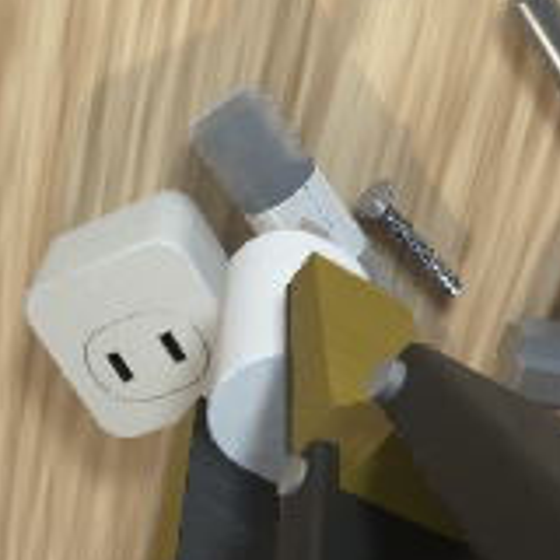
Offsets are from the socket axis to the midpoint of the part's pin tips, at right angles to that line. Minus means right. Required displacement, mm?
28 mm

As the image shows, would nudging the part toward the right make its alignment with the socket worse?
Yes

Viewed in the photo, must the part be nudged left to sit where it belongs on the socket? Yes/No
Yes

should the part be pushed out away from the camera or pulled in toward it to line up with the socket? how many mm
pushed out away from the camera, 30 mm

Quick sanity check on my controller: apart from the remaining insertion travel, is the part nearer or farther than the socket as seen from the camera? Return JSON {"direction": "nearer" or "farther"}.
{"direction": "nearer"}

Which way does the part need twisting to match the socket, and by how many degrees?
Clockwise, 30°
